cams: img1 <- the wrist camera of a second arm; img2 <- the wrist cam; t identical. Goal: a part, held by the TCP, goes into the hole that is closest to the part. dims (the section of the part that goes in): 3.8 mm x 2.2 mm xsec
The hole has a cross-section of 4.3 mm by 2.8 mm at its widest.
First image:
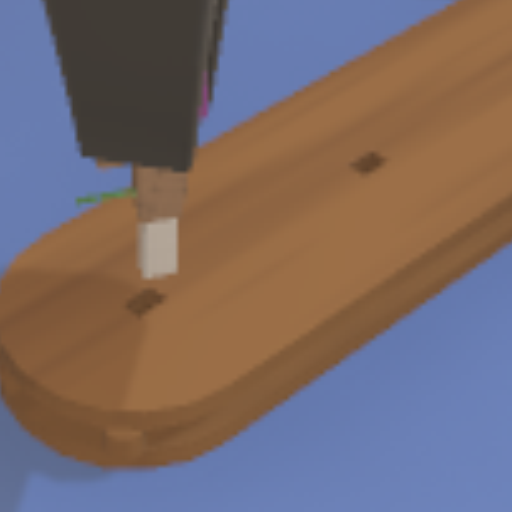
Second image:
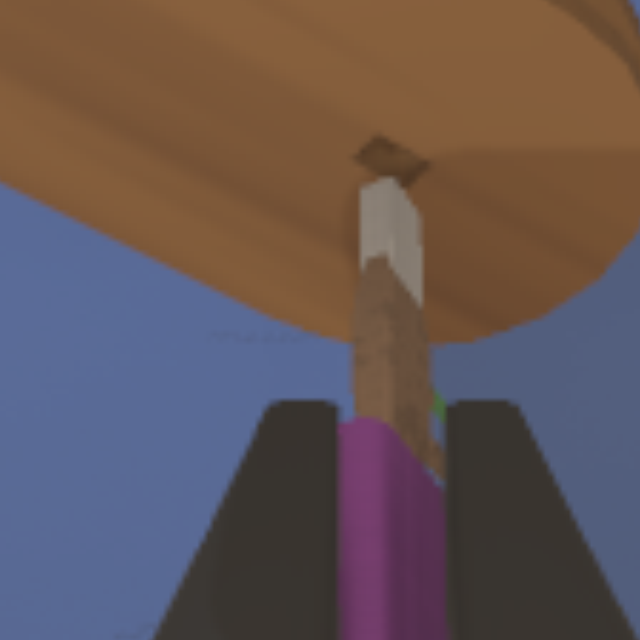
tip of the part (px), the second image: [390, 200]
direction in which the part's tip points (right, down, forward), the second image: [0.00, -0.75, 0.66]
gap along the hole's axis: 5.0 mm
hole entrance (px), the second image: [392, 163]
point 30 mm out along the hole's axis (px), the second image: [395, 534]
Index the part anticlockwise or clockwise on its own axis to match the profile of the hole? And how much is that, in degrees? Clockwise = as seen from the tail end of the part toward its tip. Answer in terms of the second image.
Can't tell exactly from this view: somewhere between 17.0° anticlockwise and 47.0° anticlockwise. I'd look again from closer, or from another side.
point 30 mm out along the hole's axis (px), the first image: [149, 92]
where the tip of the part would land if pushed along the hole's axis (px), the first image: [156, 302]
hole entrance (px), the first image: [144, 300]
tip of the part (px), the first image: [157, 269]
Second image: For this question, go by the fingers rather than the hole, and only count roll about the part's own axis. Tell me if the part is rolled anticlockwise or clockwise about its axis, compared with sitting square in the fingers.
anticlockwise
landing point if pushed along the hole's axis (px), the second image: [390, 146]
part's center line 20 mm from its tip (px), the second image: [392, 447]
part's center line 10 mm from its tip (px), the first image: [159, 201]
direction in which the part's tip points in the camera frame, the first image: [-0.03, 0.86, 0.51]
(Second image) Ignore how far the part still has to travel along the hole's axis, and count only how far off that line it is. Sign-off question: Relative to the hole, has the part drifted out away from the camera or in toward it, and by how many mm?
In toward the camera, 1.4 mm
